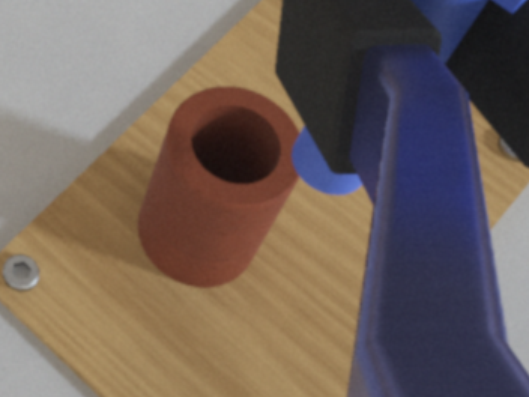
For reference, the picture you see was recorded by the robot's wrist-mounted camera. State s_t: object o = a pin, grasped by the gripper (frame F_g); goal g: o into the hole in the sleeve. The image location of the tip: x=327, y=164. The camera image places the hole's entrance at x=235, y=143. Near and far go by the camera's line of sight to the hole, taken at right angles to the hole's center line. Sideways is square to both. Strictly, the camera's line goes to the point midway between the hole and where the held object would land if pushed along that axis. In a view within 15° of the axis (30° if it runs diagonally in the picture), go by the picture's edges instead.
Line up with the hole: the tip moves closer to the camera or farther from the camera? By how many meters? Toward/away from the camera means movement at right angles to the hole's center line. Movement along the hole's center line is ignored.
0.0028 m farther
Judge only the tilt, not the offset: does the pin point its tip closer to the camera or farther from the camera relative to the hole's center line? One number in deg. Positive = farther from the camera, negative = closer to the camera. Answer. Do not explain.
-1
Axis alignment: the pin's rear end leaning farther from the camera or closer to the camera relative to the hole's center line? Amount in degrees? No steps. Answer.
1° farther
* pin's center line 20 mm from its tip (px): x=370, y=93
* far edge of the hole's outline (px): x=253, y=110
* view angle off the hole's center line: 30°
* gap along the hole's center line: 0.0117 m
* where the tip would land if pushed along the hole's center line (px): x=306, y=198
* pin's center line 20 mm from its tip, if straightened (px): x=369, y=95
